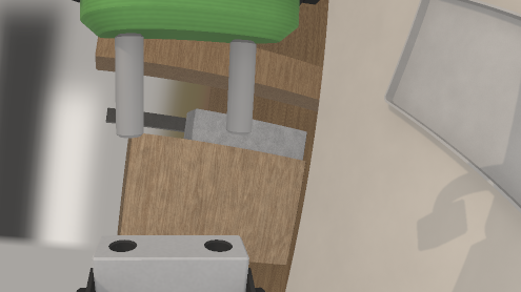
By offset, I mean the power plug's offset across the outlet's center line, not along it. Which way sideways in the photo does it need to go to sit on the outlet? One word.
left
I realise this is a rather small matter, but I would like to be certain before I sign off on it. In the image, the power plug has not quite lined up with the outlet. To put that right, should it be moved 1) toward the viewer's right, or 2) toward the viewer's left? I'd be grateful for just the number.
2
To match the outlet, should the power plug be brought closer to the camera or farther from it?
Farther
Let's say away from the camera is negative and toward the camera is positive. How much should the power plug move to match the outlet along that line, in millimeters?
-5.1 mm
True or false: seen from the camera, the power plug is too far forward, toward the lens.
True
